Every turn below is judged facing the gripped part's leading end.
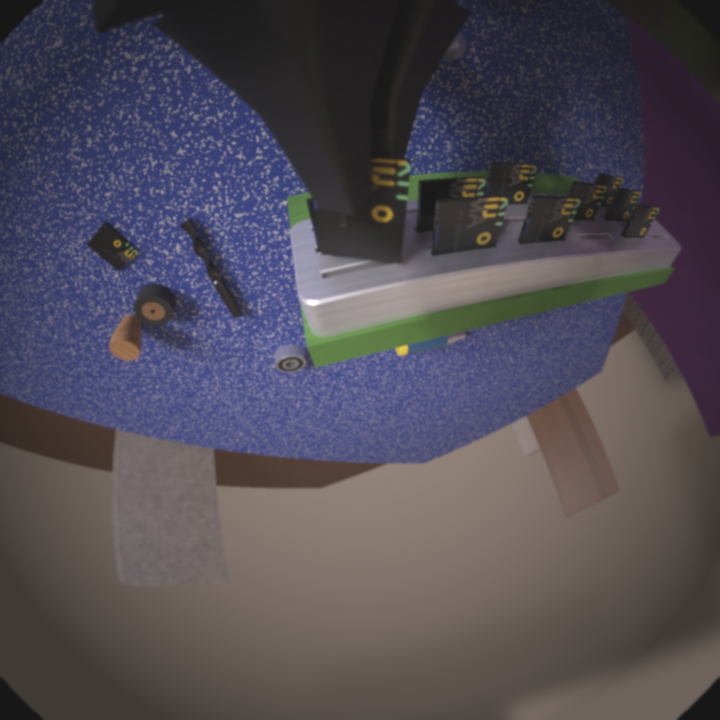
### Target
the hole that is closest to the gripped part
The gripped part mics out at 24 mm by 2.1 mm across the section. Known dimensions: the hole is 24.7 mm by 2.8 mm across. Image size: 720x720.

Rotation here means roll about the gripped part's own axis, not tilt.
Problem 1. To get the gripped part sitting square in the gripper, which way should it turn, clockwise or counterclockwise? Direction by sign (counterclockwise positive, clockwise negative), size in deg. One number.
+22
